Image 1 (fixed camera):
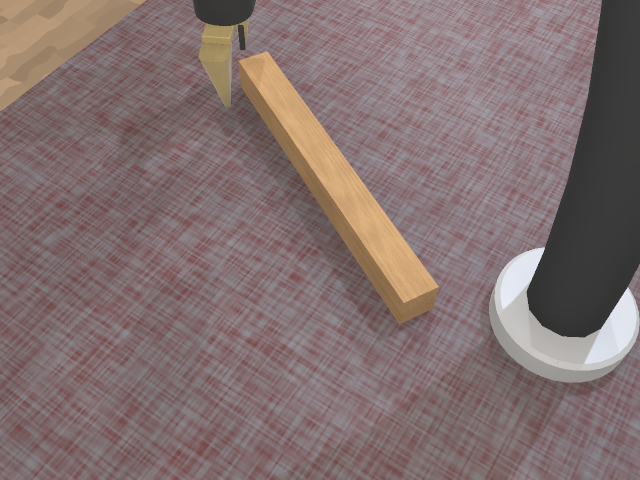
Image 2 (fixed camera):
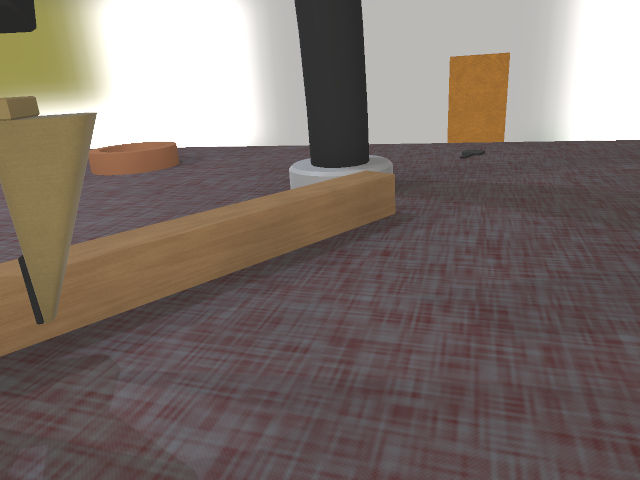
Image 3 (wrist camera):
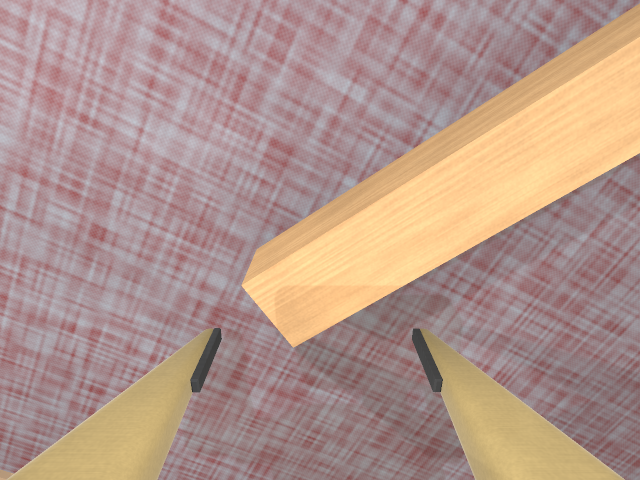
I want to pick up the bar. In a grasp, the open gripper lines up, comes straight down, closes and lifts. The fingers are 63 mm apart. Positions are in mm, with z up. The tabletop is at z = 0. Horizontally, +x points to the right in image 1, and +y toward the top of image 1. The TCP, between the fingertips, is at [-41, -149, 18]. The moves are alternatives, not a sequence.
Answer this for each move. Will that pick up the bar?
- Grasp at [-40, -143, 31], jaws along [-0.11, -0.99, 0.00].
No
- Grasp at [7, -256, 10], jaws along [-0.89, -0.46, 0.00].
No
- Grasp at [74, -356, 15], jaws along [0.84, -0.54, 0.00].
No
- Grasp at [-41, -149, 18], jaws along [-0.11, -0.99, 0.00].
No
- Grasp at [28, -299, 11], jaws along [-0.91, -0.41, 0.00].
No
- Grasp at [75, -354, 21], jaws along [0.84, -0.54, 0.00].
No
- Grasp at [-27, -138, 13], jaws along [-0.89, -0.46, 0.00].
Yes
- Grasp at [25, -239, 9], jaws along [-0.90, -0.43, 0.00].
Yes
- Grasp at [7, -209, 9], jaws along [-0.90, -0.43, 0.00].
Yes
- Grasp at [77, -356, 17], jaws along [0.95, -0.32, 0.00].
No
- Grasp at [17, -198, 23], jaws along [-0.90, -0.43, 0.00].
Yes
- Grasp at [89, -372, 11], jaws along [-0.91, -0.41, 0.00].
No
